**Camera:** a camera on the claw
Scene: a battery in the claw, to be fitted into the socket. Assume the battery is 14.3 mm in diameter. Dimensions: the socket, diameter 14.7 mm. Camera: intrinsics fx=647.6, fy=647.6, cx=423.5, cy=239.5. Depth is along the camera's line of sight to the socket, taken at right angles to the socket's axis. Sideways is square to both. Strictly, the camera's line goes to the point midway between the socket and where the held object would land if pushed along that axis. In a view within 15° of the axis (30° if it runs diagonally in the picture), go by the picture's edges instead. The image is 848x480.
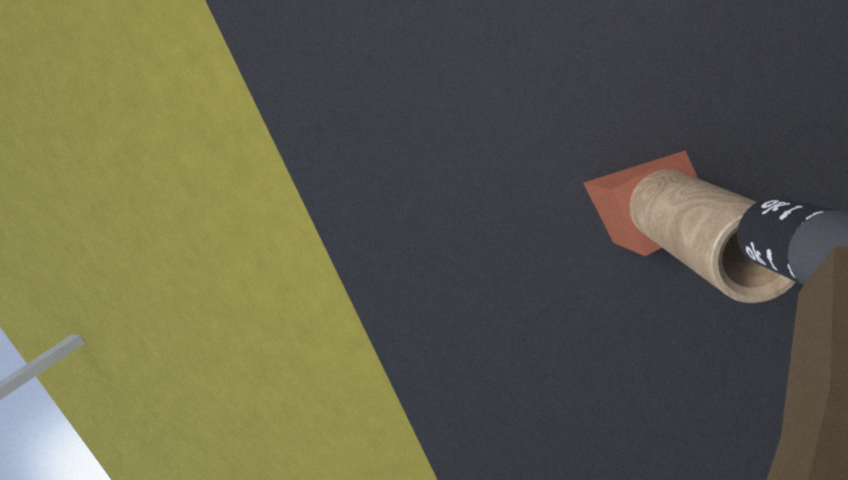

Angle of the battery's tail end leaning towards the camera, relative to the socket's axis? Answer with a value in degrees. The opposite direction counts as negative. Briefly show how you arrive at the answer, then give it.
If it were straight, the battery would be seen about 32° from end-on
It's seen about 26° from end-on
Its tail end leans 32 - 26 = 6° nearer to the camera, so its tip points further from the camera
=> 6

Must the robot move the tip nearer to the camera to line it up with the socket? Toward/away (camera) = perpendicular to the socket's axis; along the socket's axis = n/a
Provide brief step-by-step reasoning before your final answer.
Tip at (772, 231), socket at (760, 257)
Gap along the axis ≈ 4.9 mm
Pushed straight in, it lands at (760, 226)
Its miss has a component of 16.9 px nearer to the camera
Scale that way ≈ 4.42 px/mm
Offset = 16.9 / 4.42 = 3.8 mm
=> No

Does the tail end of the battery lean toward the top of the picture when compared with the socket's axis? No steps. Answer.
Yes
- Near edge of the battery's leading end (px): (741, 215)
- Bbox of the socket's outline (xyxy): [725, 224, 794, 289]
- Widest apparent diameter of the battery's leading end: 74 px
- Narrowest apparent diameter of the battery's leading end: 67 px
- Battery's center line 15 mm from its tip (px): (810, 244)
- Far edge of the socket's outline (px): (788, 272)
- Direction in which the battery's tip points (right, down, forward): [0.07, -0.17, 0.98]
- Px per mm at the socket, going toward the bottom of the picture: 4.8
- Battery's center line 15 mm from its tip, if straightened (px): (815, 251)
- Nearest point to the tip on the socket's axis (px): (772, 264)
